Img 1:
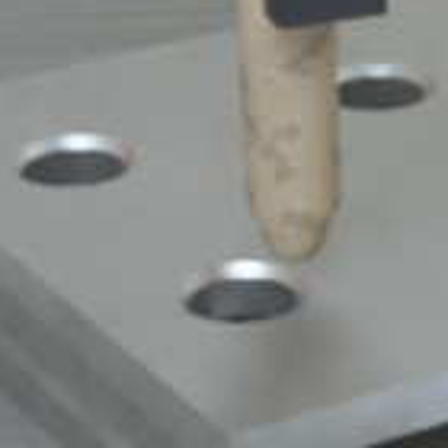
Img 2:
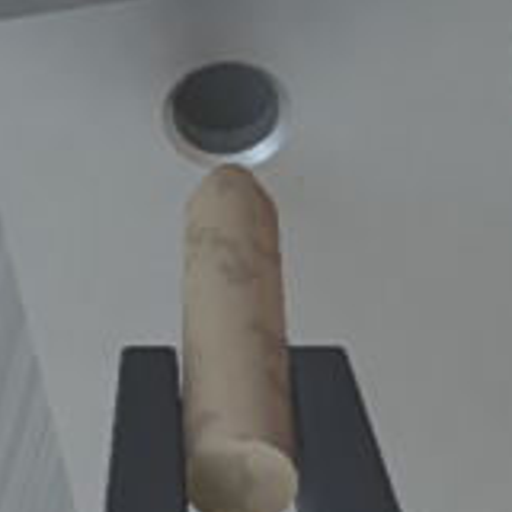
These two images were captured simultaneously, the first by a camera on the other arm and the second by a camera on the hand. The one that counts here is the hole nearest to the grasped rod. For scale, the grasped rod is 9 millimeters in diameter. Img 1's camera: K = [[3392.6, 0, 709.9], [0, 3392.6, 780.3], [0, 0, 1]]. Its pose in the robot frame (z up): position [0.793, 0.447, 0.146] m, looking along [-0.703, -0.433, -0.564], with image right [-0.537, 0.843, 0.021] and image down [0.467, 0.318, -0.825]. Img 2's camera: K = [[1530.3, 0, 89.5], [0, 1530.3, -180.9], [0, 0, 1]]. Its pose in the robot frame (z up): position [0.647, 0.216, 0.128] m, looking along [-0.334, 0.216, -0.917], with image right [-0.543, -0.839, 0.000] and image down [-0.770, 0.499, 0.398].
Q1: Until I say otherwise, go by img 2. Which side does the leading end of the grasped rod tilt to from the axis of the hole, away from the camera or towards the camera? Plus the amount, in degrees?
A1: Away, 0.8°
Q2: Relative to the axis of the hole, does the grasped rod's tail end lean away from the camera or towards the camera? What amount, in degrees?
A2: Towards, 0.8°
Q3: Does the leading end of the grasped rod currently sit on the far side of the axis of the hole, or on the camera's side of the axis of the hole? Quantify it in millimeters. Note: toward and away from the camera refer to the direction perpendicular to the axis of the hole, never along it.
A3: Far side, 5.6 mm
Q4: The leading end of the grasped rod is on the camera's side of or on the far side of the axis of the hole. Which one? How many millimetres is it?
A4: Far side, 5.6 mm
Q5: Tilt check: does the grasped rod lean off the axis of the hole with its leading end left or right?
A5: Right
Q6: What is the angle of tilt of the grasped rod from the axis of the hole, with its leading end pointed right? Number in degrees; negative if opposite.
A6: 3.7
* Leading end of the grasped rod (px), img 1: (295, 248)
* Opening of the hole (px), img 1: (242, 292)
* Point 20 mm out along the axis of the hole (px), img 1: (230, 97)
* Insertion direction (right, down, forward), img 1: [-0.02, 0.83, 0.56]
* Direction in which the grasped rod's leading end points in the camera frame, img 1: [-0.04, 0.79, 0.61]
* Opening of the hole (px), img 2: (227, 116)
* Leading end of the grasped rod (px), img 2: (230, 183)
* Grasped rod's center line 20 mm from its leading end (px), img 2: (234, 323)
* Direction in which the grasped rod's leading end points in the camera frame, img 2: [0.07, -0.39, 0.92]
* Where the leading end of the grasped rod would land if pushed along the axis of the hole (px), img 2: (227, 162)
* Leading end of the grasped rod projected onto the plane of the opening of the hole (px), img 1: (297, 281)
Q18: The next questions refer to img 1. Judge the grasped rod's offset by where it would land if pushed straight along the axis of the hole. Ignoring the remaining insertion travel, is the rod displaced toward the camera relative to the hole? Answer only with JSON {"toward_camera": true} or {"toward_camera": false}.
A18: {"toward_camera": false}
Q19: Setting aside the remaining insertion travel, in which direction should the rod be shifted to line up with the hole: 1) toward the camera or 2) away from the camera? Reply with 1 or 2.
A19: 1
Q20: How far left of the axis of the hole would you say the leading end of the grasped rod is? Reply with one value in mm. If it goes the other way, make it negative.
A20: -5.3
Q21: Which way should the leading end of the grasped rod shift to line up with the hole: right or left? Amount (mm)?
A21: Left, 5.3 mm
